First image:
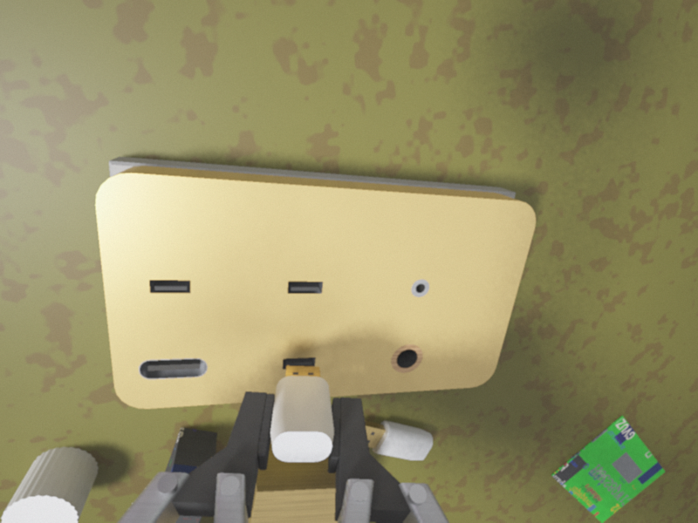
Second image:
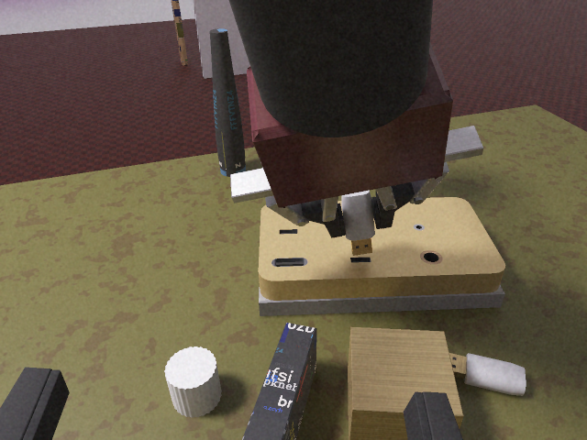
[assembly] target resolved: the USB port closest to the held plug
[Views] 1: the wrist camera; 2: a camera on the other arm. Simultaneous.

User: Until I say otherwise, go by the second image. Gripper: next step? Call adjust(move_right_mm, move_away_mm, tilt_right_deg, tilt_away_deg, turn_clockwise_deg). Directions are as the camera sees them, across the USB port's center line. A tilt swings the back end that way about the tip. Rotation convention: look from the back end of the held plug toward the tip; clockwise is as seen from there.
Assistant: adjust(-0.6, -0.4, 9, -6, 0)
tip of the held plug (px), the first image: (302, 371)
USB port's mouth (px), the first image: (299, 363)
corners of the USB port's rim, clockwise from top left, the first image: (283, 358), (315, 357), (314, 367), (282, 369)
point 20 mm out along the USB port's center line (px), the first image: (306, 398)
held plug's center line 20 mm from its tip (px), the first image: (302, 402)
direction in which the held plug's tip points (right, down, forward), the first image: [-0.11, -0.22, 0.97]
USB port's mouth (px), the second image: (360, 259)
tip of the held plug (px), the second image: (362, 252)
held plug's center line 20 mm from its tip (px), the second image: (359, 224)
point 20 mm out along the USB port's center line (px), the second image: (362, 233)
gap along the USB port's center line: 5.5 mm
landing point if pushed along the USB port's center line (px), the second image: (361, 259)
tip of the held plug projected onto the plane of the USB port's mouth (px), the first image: (300, 362)

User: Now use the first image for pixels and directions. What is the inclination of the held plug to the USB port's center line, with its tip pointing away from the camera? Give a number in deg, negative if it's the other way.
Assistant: 9

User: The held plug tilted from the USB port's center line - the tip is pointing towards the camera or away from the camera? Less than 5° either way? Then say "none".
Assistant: away
